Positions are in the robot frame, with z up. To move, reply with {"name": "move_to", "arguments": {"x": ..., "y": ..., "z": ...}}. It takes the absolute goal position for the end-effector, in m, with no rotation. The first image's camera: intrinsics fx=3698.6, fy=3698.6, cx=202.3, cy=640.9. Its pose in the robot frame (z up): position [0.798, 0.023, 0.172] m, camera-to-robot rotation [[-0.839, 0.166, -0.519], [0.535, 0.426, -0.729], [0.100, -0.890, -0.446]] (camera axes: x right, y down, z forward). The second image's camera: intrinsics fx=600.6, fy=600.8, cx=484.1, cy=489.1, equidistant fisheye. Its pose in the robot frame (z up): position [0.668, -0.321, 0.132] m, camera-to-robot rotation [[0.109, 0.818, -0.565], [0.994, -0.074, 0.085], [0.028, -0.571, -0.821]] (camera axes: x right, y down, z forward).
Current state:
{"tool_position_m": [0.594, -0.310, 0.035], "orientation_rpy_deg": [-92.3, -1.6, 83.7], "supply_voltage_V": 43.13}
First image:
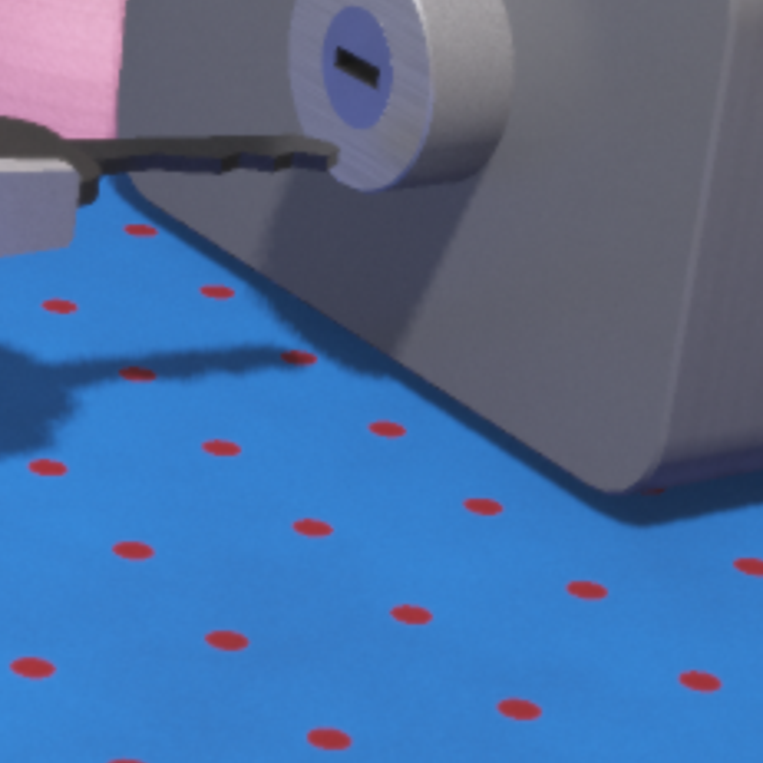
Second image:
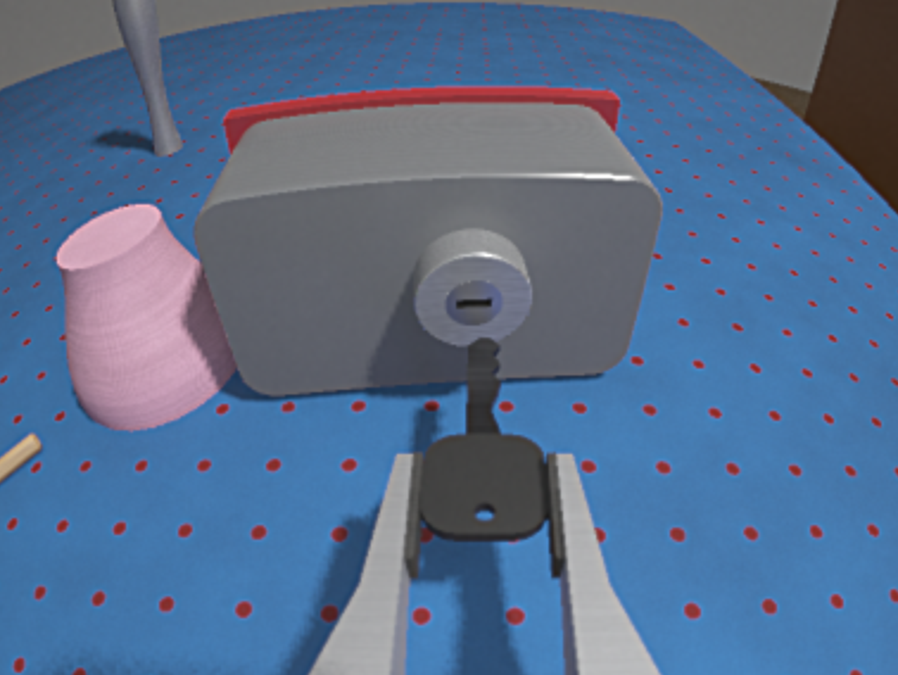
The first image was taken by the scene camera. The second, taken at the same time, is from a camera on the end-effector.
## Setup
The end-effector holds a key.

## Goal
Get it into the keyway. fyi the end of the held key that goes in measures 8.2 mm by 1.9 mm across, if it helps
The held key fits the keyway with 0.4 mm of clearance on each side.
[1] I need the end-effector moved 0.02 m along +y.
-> {"name": "move_to", "arguments": {"x": 0.594, "y": -0.290, "z": 0.035}}
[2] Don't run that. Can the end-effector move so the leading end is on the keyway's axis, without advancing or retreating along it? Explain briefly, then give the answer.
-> Now at [0.594, -0.310, 0.035]
Move by [0.000, -0.002, 0.009]
x: 0.594 + 0.000 = 0.594
y: -0.310 - 0.002 = -0.312
z: 0.035 + 0.009 = 0.044
Answer: {"name": "move_to", "arguments": {"x": 0.594, "y": -0.312, "z": 0.044}}
